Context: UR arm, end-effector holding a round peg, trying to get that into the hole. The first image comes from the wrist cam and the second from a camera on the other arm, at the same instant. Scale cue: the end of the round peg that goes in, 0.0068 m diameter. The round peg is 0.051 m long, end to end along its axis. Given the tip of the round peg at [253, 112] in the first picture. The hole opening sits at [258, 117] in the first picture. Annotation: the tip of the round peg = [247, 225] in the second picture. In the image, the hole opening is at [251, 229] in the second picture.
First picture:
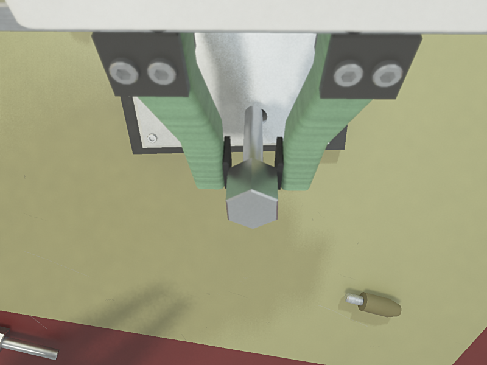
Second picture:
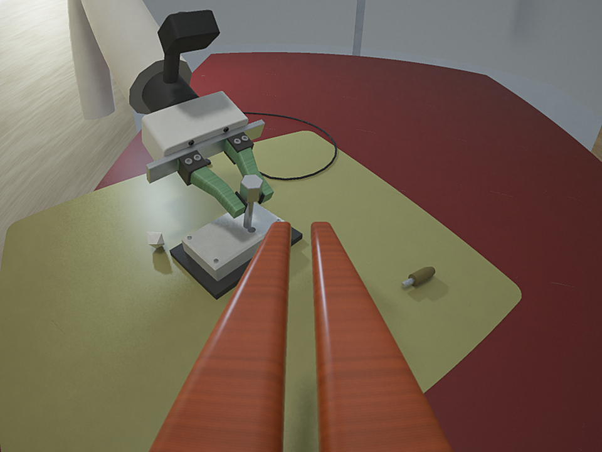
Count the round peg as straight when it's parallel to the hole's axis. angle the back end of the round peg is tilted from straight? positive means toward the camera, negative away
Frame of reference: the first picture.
-12°
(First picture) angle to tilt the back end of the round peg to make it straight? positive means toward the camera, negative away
+12°
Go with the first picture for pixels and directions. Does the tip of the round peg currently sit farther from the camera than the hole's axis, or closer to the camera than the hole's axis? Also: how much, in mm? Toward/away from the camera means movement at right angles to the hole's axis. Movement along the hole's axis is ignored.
Closer, 3.2 mm
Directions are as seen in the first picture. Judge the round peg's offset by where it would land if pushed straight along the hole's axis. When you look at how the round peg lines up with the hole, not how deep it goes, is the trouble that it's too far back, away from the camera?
No
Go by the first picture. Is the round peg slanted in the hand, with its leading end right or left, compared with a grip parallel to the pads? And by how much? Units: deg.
0°
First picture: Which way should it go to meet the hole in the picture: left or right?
Right
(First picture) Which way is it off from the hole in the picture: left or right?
Left
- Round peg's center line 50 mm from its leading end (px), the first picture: [252, 209]
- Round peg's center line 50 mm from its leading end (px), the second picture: [252, 181]
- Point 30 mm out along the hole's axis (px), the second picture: [249, 201]
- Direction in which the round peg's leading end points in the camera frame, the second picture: [-0.19, 0.64, 0.74]
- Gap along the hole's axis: 3.5 mm
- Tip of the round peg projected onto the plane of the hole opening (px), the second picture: [247, 228]
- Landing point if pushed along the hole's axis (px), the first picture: [253, 109]
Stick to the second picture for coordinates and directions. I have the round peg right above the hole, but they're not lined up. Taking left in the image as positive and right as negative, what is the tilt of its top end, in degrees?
-7°
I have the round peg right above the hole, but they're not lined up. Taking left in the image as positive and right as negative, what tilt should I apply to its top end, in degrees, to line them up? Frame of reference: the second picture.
7°
